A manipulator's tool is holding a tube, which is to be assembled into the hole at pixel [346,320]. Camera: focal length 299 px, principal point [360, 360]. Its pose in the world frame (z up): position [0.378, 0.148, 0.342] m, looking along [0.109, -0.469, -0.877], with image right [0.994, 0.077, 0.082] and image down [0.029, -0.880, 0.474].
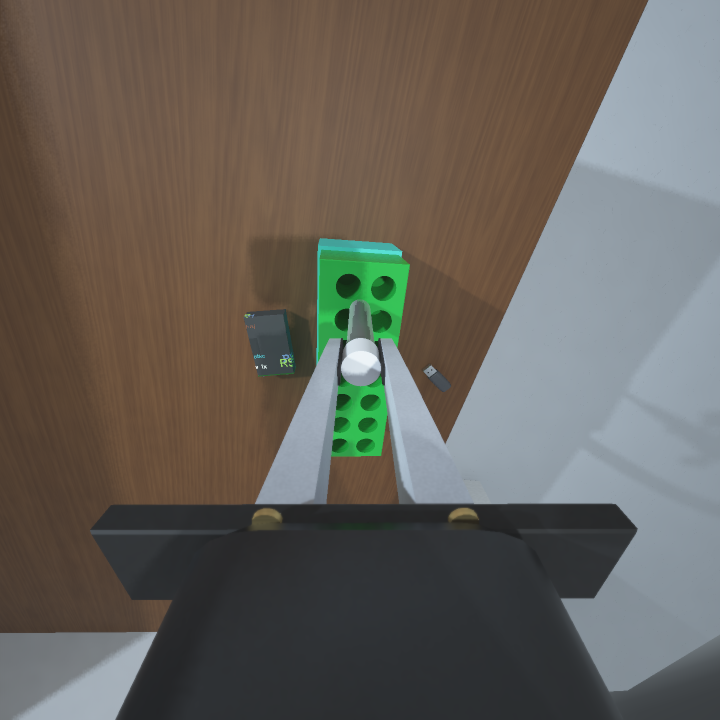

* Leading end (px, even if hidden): [359, 309]
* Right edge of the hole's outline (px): [358, 318]
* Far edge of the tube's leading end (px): [361, 317]
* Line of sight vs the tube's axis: 16.7°
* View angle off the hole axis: 20.9°
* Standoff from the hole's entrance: 4.7 mm
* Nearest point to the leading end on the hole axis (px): [346, 322]
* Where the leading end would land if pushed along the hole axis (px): [359, 307]
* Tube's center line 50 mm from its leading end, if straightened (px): [367, 337]
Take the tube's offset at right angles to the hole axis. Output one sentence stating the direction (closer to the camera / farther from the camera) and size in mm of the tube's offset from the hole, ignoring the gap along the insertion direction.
The tube is 8.4 mm closer to the camera.
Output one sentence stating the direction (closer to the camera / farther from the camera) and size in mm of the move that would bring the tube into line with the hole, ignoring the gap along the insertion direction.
Move it 8.4 mm farther from the camera.
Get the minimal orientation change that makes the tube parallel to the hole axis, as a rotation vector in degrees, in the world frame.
[2, 5, 0]
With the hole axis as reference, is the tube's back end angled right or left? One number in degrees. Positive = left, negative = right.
4.0
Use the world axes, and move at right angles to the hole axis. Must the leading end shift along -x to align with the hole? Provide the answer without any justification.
Yes
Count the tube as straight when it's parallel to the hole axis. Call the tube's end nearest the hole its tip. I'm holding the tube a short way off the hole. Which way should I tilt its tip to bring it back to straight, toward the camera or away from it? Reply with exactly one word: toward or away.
toward
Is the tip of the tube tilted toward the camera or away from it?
away
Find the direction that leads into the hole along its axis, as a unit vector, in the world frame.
[0.00, 0.00, -1.00]
